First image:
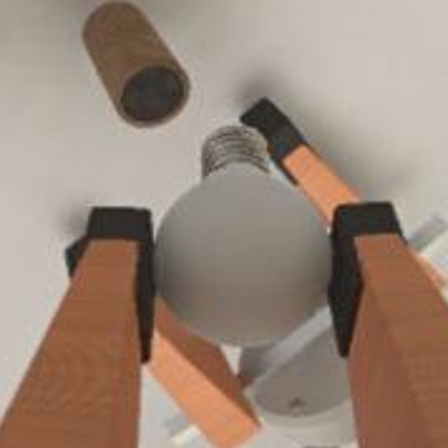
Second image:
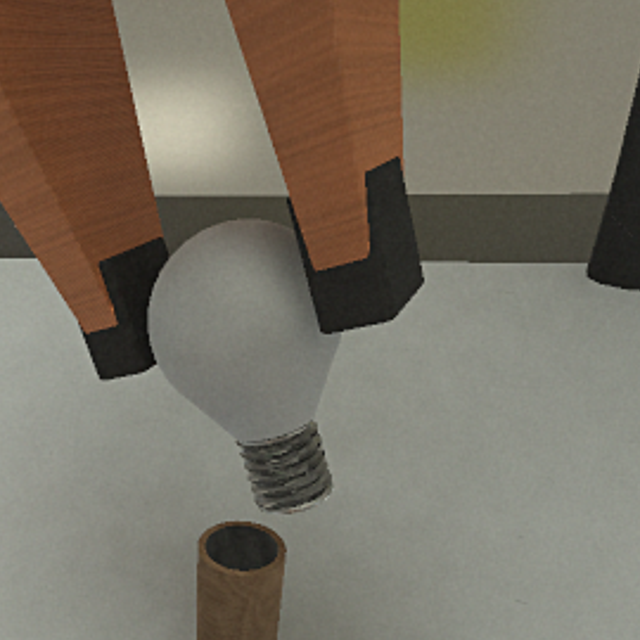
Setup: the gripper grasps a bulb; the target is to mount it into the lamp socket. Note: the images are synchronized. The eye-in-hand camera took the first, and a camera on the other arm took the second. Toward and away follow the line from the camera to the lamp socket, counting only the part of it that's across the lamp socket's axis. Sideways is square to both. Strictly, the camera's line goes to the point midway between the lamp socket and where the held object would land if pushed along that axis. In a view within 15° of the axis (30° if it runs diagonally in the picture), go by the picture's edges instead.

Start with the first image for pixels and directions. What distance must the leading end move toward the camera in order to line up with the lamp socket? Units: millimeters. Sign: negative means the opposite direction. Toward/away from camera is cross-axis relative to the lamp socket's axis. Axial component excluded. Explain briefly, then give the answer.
The first image: leading end at (234, 150), lamp socket at (152, 95)
The second image: leading end at (295, 496), lamp socket at (241, 547)
Let g be the gap along the axis, d the offset away from the first image's camera, and s the offset to the right in the first image
s ≈ 7.9 mm
In the first image it looks 18.6 mm out along the axis: 0.59 g + 0.8 d - 0.04 s = 18.6
In the second image it looks 9.4 mm out along the axis: 0.78 g - 0.62 d + 0.05 s = 9.4
Solving: g = 19.1 mm, d = 9.5 mm
=> 9.5
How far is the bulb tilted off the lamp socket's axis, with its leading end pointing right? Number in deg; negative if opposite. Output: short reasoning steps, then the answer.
Leading end at (234, 150)
30 mm back along its center line: (242, 252)
If it were straight, that would be at (303, 244)
The difference has a component of 54.6 px left
At about 5.79 px/mm, that's 54.6 / 5.79 = 9.4 mm
Its rear end leans asin(9.4 / 30) = 18° that way, so its leading end points right
=> 18
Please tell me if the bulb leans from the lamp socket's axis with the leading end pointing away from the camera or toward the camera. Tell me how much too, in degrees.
away, 11°
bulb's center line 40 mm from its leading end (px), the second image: (228, 270)
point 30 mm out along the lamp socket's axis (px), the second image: (249, 414)
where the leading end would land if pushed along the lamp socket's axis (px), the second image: (286, 579)
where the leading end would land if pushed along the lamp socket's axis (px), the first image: (200, 103)
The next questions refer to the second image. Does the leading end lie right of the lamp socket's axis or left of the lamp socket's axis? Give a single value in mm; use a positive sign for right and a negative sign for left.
9.0
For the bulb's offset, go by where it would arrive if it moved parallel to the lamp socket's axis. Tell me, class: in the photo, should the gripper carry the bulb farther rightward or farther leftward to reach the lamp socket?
It should carry it farther leftward.
